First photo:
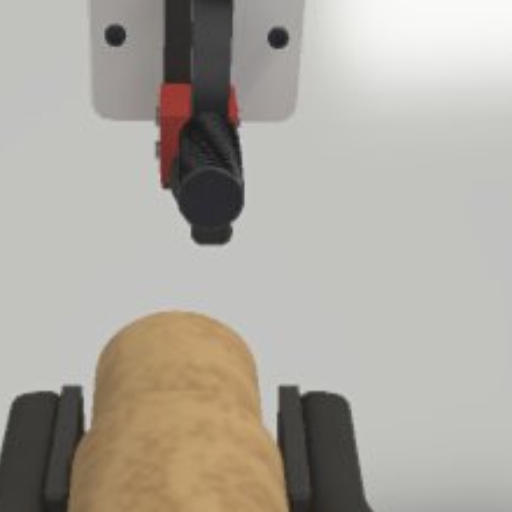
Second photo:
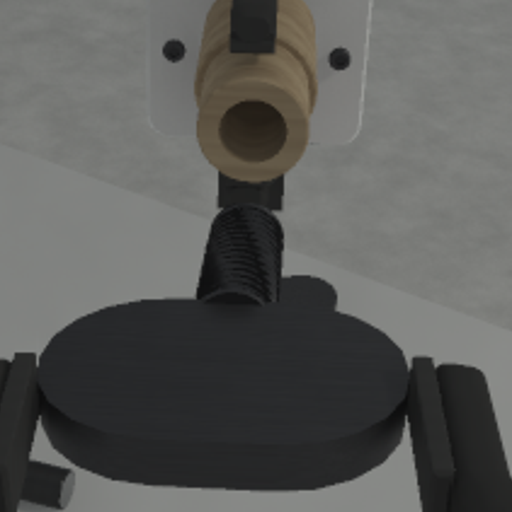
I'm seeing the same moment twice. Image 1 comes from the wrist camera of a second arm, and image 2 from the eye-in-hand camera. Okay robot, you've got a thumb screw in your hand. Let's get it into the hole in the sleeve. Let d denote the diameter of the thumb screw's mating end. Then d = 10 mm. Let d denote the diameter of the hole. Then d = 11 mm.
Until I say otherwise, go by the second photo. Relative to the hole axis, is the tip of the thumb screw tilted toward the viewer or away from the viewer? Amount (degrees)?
away, 1 degree
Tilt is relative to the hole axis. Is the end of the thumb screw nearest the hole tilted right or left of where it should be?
right
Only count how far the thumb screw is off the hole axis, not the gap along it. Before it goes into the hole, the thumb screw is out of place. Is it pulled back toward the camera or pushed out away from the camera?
Pulled back
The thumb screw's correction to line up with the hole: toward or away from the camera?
Away
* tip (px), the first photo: [210, 199]
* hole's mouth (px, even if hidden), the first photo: [176, 378]
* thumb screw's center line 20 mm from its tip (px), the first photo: [209, 147]
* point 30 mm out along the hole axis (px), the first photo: [174, 251]
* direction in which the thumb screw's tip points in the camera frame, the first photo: [0.01, 0.53, -0.85]
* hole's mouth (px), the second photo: [252, 131]
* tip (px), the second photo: [246, 235]
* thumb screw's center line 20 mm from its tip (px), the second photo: [235, 312]
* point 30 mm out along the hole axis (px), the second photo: [246, 218]
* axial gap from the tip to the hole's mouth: 45 mm
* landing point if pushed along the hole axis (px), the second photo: [256, 101]
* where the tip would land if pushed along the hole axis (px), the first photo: [222, 375]
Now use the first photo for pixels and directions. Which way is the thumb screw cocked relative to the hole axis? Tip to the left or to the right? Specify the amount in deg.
left, 1 degree
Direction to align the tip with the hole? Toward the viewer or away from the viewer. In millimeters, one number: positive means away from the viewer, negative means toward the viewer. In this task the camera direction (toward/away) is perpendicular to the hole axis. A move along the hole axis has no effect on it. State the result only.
0
